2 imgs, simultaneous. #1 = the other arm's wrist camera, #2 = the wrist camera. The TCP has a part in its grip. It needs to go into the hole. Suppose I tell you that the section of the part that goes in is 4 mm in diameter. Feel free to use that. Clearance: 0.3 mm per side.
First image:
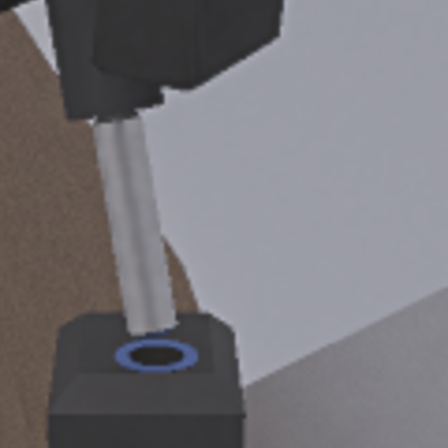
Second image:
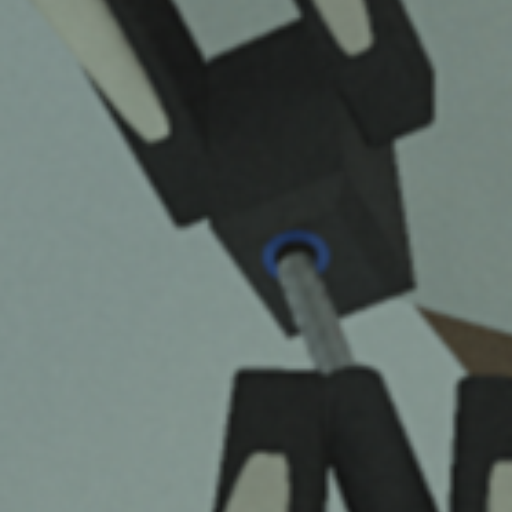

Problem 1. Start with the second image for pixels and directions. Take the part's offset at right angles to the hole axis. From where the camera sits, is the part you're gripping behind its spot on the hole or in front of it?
In front
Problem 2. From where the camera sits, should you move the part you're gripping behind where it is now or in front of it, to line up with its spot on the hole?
Behind
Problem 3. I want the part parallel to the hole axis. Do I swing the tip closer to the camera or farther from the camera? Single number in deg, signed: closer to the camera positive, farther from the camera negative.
-5.8
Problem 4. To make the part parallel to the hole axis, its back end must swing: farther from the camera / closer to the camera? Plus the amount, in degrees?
closer, 5.8°
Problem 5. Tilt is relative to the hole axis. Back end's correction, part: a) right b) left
b
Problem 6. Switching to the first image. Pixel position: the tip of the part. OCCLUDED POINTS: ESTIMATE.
[153, 334]
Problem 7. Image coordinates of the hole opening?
[156, 355]
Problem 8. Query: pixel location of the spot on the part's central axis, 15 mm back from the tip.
[122, 150]
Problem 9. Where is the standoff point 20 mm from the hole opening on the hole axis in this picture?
[157, 115]
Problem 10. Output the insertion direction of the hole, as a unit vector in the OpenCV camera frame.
[0.00, 0.90, 0.44]
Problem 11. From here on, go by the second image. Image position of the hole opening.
[296, 256]
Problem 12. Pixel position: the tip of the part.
[294, 263]
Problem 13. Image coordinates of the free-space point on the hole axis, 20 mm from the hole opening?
[305, 392]
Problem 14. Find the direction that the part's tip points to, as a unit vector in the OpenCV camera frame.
[-0.31, -0.70, 0.64]
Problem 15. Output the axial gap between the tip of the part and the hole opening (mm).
2 mm
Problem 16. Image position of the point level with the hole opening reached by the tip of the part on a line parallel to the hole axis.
[293, 248]
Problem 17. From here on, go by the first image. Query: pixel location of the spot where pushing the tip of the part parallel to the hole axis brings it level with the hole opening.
[153, 360]
